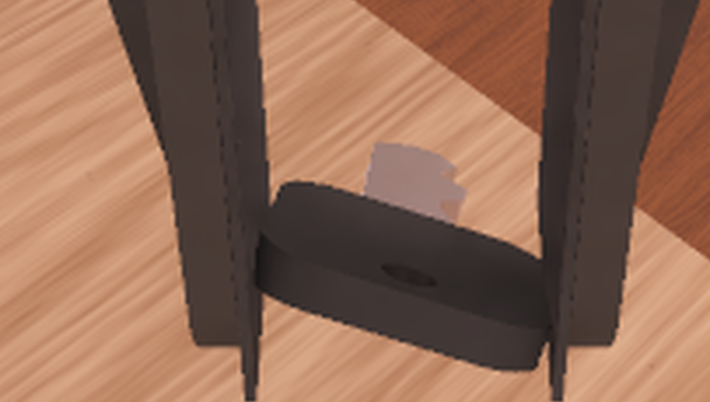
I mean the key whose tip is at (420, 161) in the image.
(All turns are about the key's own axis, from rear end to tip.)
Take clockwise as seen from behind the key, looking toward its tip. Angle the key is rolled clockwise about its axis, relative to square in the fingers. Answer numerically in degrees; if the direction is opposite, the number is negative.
17.5
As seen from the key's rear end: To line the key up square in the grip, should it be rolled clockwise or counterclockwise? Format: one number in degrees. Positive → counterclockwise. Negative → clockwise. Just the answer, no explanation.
17.5
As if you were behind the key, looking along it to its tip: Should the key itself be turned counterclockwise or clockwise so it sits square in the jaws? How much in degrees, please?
17.5° counterclockwise
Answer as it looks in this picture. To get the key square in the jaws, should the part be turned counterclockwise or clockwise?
counterclockwise
